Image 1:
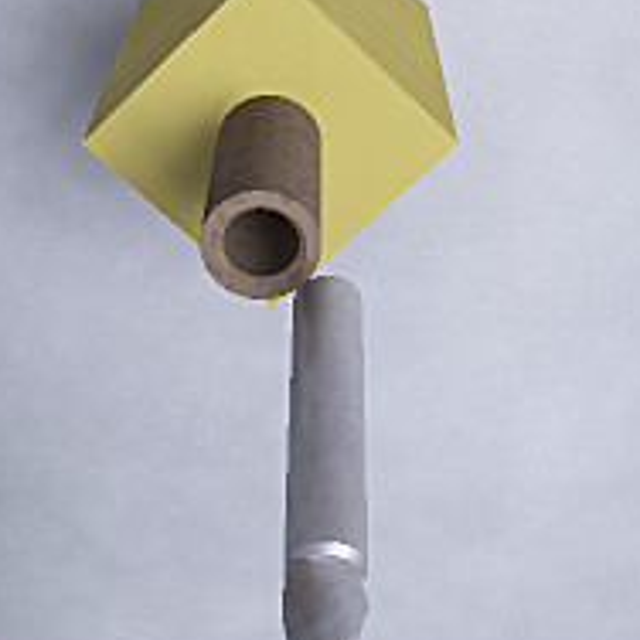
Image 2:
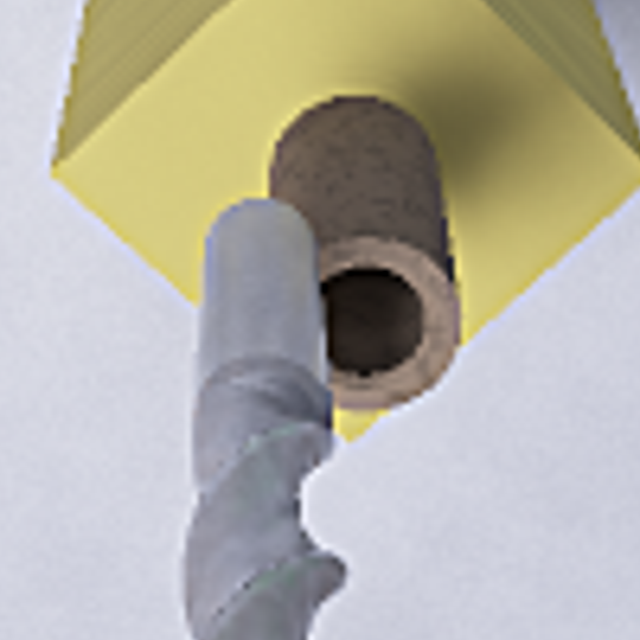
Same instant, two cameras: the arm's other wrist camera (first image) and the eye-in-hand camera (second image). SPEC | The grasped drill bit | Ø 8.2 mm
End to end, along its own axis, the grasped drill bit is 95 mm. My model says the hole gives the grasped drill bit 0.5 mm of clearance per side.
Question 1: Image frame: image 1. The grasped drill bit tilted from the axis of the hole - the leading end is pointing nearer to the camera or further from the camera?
nearer
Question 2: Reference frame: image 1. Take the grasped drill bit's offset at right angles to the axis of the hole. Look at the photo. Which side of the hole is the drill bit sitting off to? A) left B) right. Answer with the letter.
B
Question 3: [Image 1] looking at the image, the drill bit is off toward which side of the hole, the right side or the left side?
the right side
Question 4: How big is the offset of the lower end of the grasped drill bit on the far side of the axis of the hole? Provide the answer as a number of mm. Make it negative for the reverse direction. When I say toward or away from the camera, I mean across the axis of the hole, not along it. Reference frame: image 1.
6.2
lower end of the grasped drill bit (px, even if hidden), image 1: [327, 297]
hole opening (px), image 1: [260, 246]
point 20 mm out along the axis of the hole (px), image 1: [253, 334]
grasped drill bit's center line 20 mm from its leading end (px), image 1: [326, 414]
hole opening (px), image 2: [366, 326]
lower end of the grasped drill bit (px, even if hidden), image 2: [260, 249]
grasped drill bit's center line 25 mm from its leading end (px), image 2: [261, 342]
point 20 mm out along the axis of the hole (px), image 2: [375, 451]
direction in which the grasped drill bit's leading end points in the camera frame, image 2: [-0.01, -0.19, 0.98]
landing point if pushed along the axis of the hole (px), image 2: [260, 245]
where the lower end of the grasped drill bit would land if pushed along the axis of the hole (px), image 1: [327, 294]
